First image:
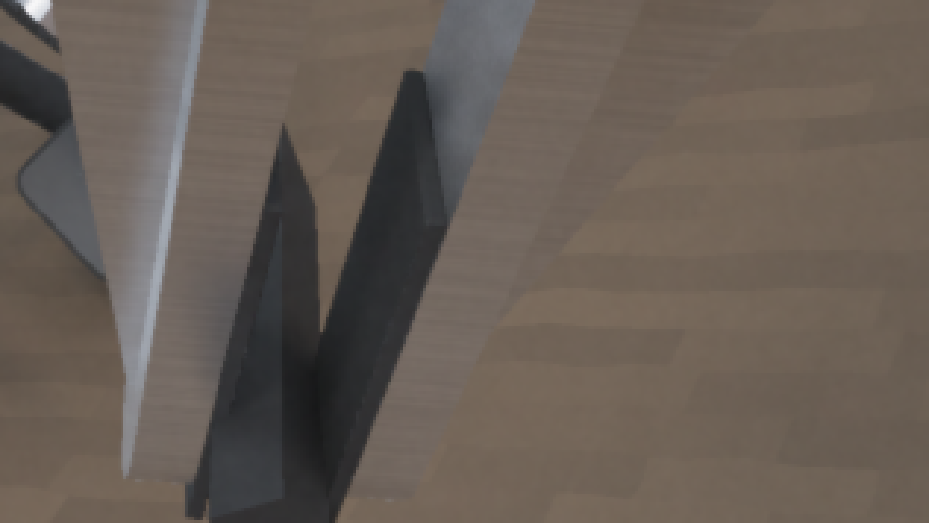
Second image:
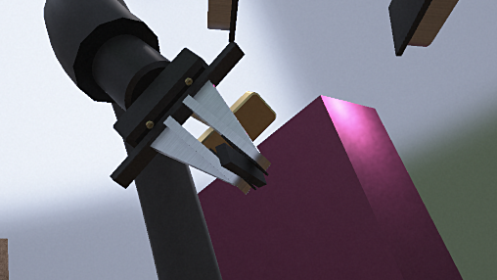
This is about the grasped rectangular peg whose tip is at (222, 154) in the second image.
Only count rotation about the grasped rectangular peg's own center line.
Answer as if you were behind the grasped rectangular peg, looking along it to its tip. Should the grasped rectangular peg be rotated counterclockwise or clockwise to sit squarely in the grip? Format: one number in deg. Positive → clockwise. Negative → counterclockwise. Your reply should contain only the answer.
+29
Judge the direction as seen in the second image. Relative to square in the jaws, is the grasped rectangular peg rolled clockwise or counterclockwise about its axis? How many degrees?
29 degrees clockwise
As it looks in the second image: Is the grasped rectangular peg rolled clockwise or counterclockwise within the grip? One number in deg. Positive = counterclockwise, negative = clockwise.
-29
